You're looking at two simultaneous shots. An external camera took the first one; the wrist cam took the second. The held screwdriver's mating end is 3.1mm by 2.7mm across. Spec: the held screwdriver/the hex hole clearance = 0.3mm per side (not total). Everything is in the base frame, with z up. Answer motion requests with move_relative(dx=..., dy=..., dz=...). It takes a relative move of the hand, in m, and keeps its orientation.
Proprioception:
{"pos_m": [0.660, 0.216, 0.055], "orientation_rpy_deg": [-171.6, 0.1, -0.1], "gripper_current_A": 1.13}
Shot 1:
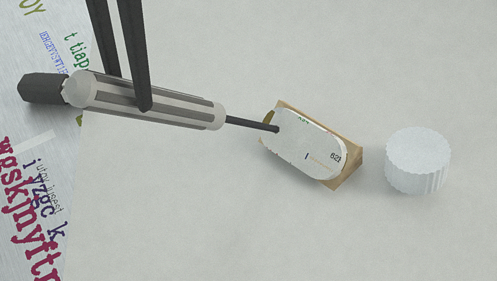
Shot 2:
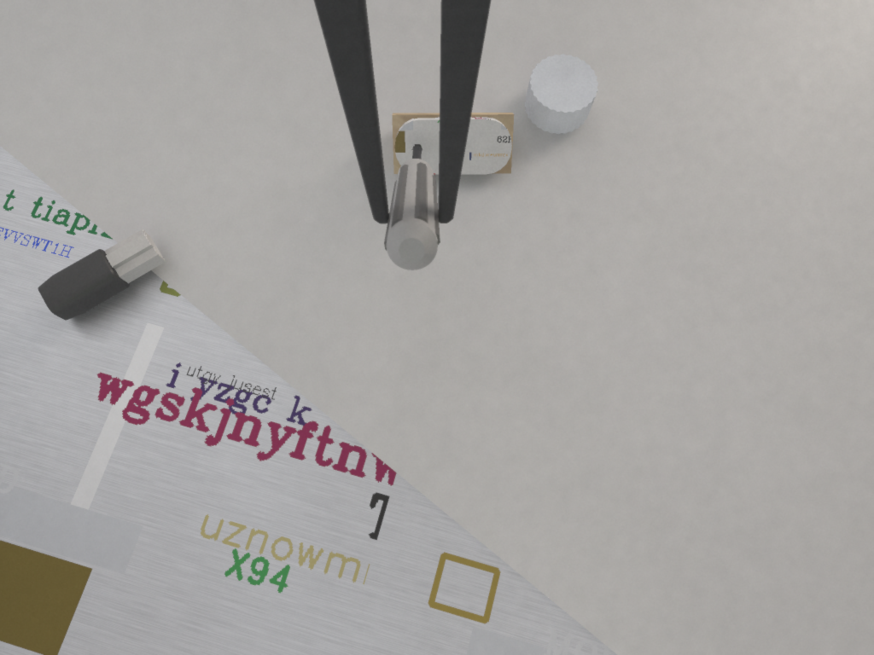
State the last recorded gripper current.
1.13 A

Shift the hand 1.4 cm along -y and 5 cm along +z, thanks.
move_relative(dx=0.000, dy=-0.014, dz=0.050)
